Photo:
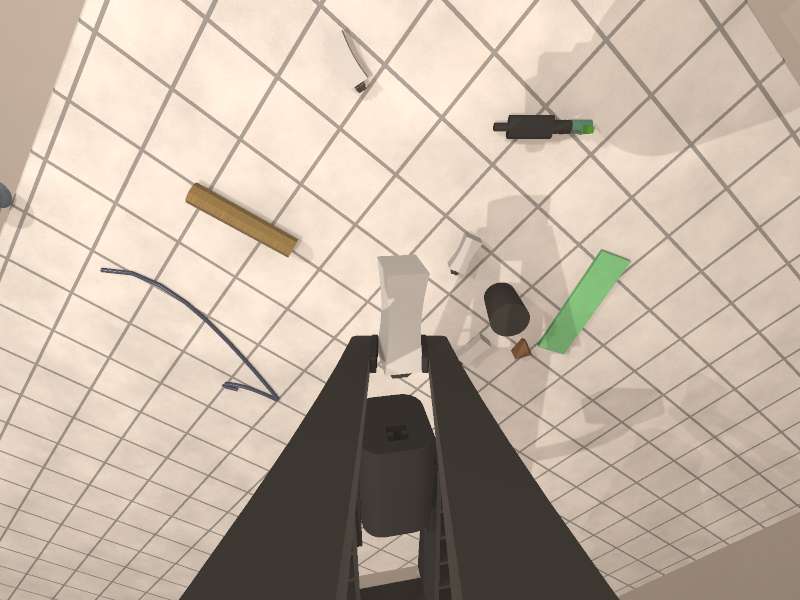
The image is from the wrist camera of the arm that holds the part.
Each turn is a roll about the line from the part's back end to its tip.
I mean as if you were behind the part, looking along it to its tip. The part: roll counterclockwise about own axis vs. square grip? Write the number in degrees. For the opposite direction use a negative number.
12
